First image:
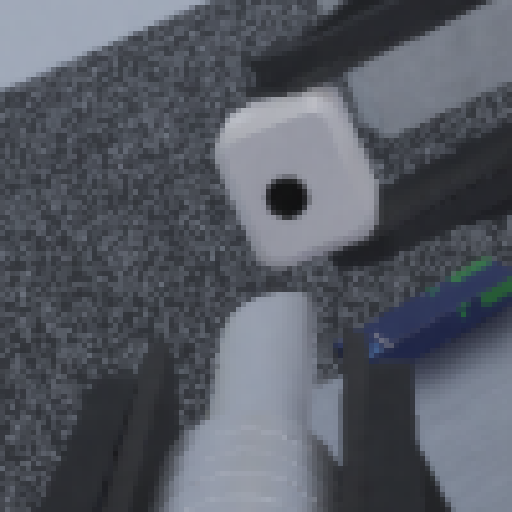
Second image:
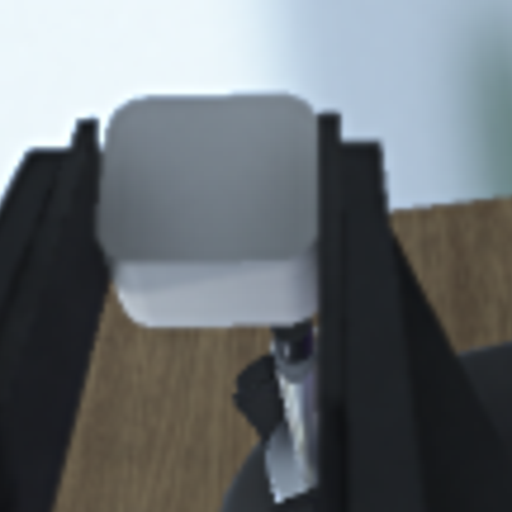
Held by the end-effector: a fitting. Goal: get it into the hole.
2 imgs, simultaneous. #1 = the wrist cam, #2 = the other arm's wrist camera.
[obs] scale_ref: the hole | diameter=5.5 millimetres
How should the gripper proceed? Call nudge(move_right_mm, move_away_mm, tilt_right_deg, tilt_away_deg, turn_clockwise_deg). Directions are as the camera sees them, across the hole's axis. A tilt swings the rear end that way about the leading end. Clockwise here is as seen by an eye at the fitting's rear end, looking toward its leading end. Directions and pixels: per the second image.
nudge(-4.6, -1.3, -2, 2, 0)
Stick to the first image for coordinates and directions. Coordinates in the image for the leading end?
x=270, y=300
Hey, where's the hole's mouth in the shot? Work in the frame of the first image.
x=287, y=197
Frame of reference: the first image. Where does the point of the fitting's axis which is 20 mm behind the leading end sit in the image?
x=264, y=367
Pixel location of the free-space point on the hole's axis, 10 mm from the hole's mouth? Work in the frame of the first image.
x=282, y=217
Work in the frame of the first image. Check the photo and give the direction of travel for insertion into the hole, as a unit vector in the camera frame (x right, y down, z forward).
[0.02, -0.19, 0.98]
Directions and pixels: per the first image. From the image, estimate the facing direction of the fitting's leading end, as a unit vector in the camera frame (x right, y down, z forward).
[-0.01, -0.21, 0.98]
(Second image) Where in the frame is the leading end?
x=290, y=323
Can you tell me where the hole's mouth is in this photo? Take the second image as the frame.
x=234, y=237
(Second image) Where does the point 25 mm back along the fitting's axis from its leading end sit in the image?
x=305, y=400
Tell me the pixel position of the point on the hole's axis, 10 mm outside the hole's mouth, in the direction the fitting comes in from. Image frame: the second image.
x=241, y=278
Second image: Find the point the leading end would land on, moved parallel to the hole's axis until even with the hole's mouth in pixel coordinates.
x=279, y=218
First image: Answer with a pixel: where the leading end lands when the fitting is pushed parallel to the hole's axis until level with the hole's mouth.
x=286, y=235
